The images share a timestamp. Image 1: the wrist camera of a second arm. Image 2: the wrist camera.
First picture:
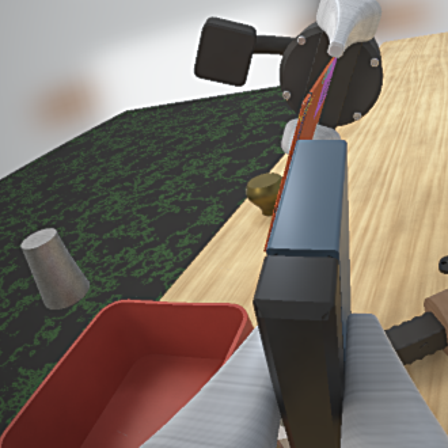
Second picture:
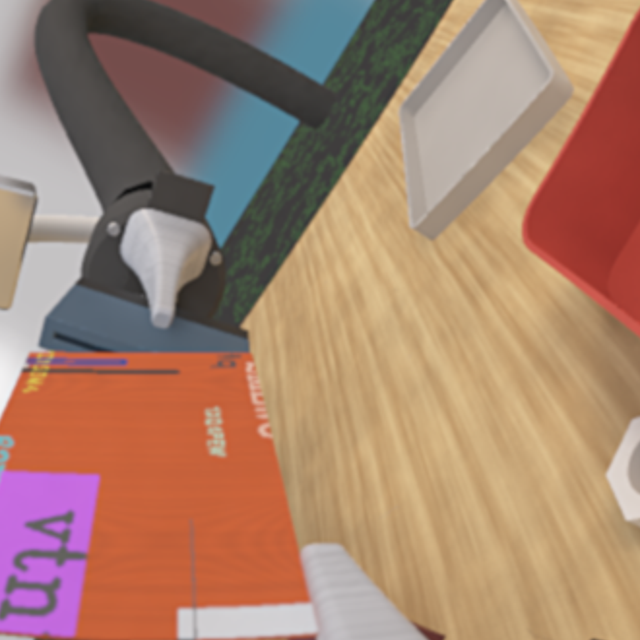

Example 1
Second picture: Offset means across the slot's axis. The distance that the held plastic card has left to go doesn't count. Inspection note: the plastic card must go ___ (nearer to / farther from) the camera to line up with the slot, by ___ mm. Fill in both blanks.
Farther from, 15.8 mm

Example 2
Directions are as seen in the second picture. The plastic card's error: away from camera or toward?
Toward the camera.

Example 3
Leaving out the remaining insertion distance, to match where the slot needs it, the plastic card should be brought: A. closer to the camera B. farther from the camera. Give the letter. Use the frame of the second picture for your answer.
B

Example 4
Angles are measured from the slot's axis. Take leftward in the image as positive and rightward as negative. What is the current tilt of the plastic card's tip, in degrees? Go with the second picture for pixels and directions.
6°

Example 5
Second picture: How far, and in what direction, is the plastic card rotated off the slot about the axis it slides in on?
17 degrees counterclockwise

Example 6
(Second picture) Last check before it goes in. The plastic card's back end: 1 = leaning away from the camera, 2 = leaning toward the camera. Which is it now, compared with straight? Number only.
1
